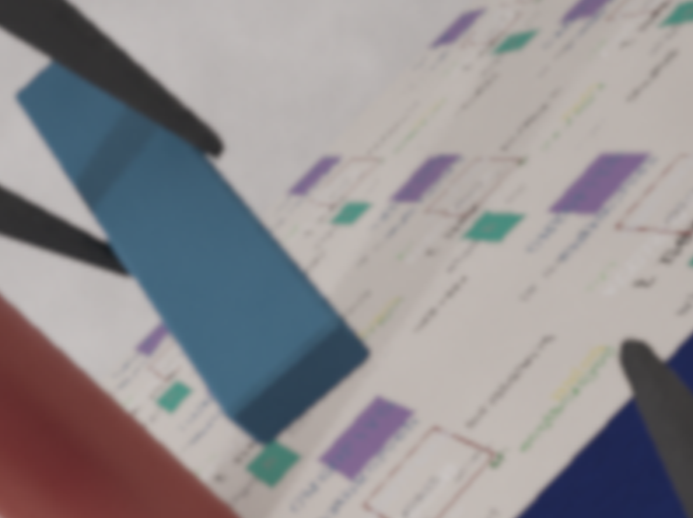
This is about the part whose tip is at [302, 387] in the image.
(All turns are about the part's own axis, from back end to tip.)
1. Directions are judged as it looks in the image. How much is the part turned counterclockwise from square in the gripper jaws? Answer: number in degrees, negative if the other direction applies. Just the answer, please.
-20
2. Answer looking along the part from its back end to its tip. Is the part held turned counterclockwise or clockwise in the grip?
counterclockwise
